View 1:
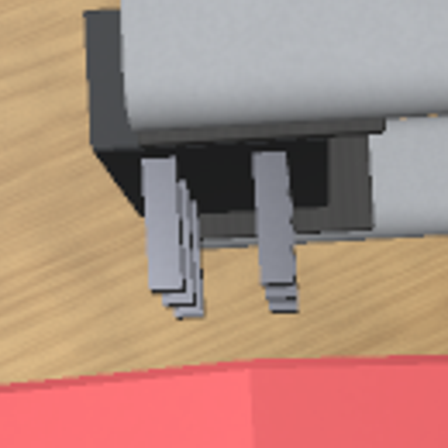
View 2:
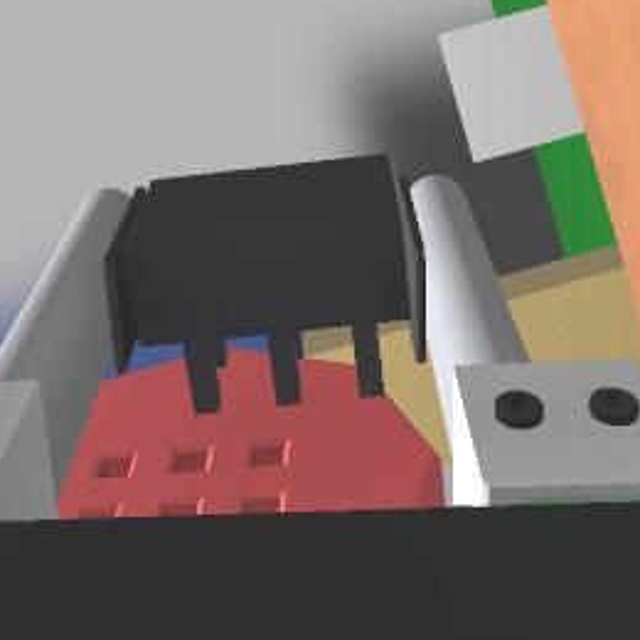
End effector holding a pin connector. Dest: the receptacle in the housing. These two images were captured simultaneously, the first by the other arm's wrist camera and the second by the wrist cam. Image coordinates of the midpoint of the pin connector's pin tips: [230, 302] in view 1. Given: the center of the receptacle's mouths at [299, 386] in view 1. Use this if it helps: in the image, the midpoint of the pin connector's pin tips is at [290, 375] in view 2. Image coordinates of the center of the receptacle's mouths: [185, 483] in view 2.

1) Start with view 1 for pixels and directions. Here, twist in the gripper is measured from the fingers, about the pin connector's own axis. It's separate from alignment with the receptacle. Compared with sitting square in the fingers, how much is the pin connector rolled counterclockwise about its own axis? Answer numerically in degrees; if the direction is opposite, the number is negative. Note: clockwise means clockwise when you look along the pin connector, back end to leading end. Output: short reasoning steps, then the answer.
Across its leading end, its midline runs from [164, 306] to [296, 298]
Square in the fingers, that would run from [164, 306] to [296, 298]
So it's rolled about 0°
Answer: 0

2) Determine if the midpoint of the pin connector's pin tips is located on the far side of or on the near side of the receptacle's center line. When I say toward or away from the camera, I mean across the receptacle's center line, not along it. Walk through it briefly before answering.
View 1: leading end at [230, 302], receptacle at [299, 386]
View 2: leading end at [290, 375], receptacle at [185, 483]
Let g be the gap along the axis, d the offset away from view 1's camera, and s the offset to the right in view 1
s ≈ -7.1 mm
In view 1 it looks 10.4 mm out along the axis: 1.0 g - 0.07 d = 10.4
In view 2 it looks 18.4 mm across the axis (right is positive): 0.98 d - 0.2 s = 18.4
Solving: g = 11.6 mm, d = 17.3 mm
Answer: Far side

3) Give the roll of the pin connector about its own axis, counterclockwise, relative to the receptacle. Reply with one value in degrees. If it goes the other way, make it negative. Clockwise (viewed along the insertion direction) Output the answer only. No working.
2

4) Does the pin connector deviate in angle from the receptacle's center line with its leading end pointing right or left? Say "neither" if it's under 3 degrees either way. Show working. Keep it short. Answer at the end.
Leading end at [230, 302]
10 mm back along its center line: [225, 218]
If it were straight, that would be at [225, 218]
The difference has a component of 0.0 px right
At about 8.49 px/mm, that's 0.0 / 8.49 = 0.0 mm
Its back end leans asin(0.0 / 10) = 0° that way
Answer: neither

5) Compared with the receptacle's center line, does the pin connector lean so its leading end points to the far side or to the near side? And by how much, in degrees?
0 degrees
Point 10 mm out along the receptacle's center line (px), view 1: [293, 292]
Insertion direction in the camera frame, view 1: [0.06, 1.00, -0.04]
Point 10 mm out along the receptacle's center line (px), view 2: [174, 426]
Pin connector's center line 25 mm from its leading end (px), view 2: [268, 224]
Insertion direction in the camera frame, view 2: [0.12, 0.95, 0.29]
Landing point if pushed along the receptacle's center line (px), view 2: [299, 440]
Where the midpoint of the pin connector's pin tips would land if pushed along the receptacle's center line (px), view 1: [236, 400]

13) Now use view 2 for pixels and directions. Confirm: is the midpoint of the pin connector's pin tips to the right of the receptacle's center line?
Yes

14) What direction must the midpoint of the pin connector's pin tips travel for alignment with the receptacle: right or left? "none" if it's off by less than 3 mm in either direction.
Left
